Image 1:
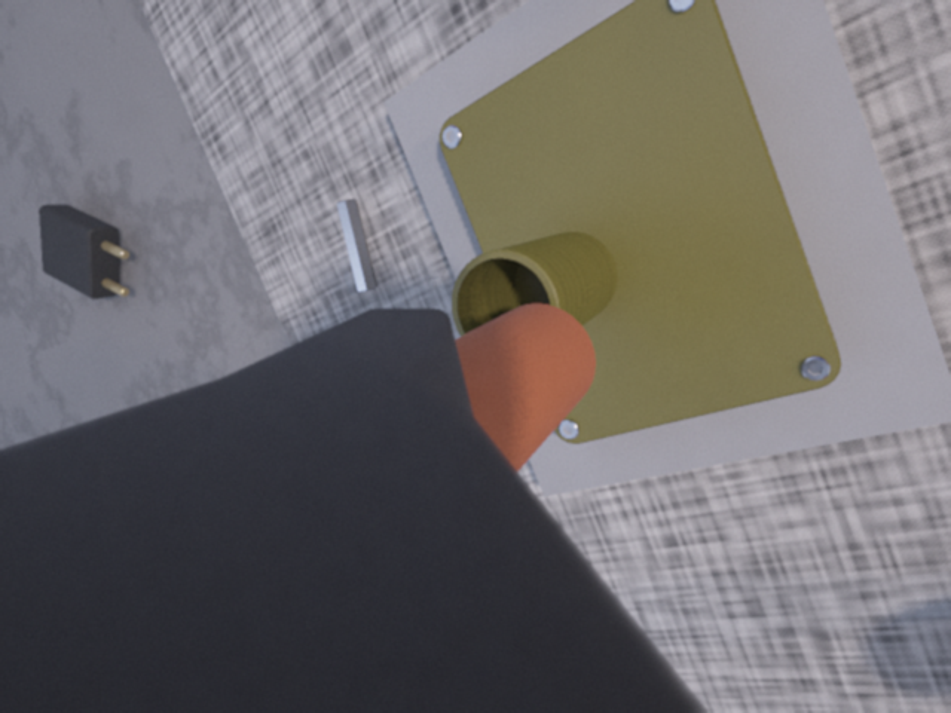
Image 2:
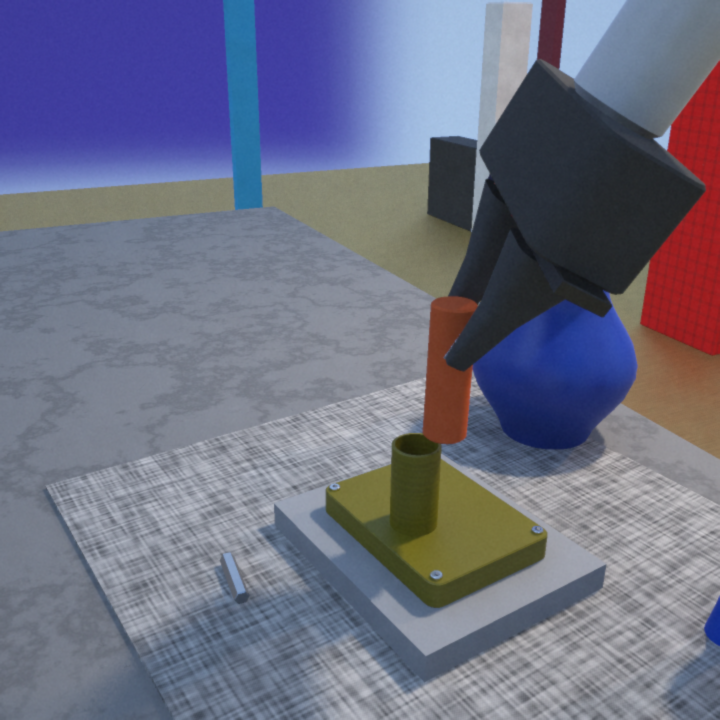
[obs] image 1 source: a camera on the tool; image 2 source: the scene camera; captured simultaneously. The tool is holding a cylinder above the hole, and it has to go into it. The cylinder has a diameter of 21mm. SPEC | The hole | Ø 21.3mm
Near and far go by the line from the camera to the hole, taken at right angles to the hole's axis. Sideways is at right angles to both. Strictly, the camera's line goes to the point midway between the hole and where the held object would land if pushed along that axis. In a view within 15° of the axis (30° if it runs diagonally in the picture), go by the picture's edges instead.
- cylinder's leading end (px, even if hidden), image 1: (541, 357)
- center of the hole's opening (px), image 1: (502, 310)
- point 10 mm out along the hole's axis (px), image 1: (480, 320)
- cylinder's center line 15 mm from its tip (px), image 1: (511, 381)
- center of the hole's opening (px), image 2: (416, 444)
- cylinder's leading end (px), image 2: (444, 434)
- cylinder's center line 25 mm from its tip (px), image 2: (448, 387)
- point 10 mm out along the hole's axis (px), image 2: (417, 426)
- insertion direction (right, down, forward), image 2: [-0.01, 0.92, 0.39]
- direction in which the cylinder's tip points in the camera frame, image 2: [-0.03, 0.92, 0.39]
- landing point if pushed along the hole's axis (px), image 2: (443, 449)
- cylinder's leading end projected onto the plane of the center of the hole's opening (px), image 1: (556, 347)
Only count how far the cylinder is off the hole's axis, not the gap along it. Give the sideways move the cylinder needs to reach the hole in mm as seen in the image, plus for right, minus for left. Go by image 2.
-13 mm
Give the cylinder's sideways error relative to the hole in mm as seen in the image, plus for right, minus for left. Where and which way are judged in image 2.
+13 mm
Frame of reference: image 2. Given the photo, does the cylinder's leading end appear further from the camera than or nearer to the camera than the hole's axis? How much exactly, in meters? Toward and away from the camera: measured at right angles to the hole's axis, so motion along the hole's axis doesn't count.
nearer, 0.003 m
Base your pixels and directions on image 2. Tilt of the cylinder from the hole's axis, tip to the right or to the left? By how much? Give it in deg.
left, 1.1°
